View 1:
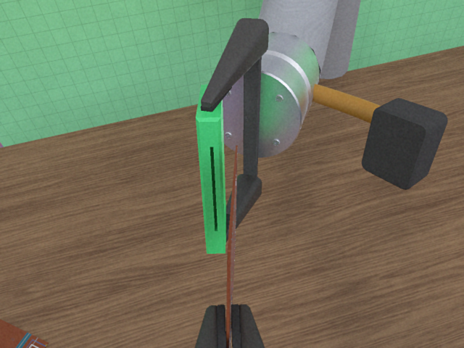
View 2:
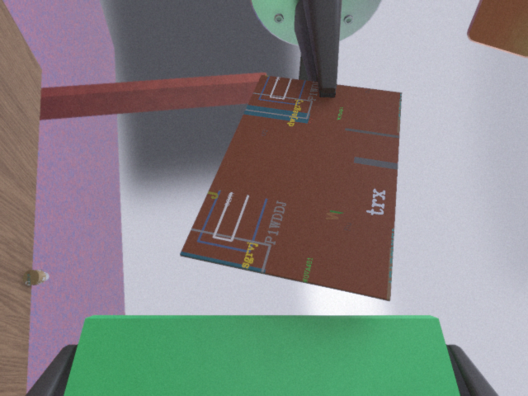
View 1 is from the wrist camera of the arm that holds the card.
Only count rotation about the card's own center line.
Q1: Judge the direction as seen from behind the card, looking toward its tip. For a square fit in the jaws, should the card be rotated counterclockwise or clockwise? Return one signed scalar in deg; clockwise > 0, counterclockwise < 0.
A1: -2

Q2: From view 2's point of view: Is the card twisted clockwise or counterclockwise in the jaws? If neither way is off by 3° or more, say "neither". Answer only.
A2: neither
